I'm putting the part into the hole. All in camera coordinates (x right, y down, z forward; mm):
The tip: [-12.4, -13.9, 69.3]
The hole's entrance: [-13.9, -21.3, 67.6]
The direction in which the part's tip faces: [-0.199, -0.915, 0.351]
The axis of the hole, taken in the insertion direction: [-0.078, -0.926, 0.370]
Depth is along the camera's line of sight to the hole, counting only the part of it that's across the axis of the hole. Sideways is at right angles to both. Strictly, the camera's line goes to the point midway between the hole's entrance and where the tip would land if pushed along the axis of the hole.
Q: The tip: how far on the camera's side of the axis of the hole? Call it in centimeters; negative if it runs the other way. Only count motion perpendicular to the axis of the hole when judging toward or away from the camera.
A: -0.40
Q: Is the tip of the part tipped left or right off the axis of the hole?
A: left
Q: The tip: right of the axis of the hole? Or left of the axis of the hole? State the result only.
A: right
